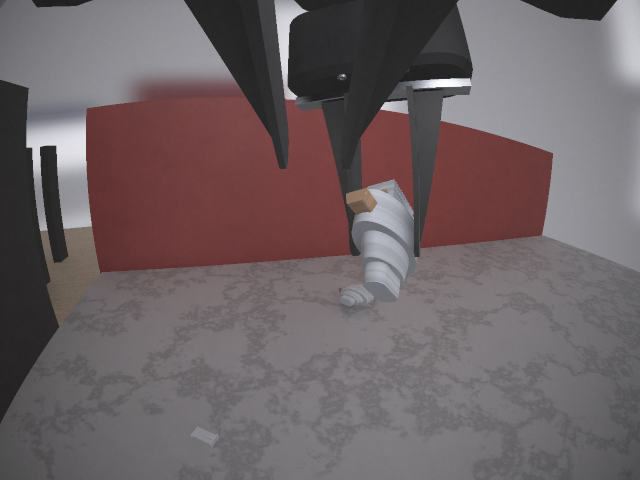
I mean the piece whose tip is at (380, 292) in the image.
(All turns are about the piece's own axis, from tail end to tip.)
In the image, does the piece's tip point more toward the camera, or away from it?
toward
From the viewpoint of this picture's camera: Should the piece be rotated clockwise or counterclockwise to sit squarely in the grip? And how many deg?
17 deg clockwise
